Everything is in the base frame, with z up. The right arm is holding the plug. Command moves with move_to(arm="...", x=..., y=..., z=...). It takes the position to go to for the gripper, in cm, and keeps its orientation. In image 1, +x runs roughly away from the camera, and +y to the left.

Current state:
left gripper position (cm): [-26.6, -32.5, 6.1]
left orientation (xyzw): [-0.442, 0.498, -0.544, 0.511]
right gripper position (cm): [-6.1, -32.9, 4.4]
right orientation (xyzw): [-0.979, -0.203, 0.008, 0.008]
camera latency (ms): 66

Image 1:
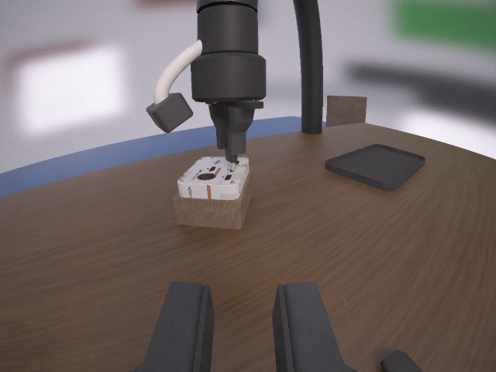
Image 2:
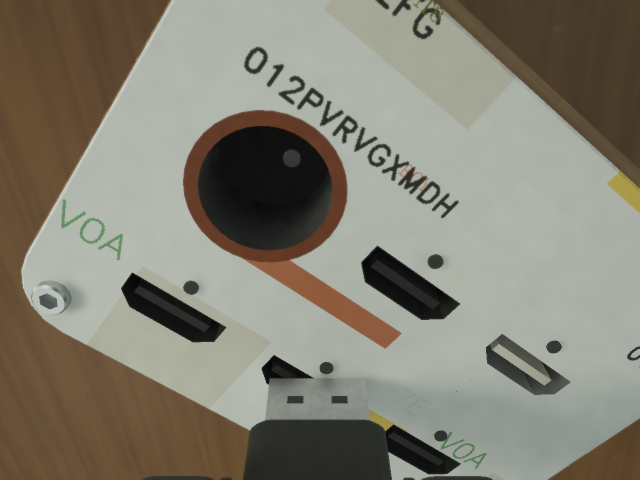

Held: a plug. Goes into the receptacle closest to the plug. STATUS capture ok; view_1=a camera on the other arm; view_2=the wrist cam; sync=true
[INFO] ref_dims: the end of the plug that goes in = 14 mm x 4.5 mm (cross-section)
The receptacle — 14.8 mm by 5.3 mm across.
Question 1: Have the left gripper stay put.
move_to(arm="left", x=-26.6, y=-32.5, z=6.1)
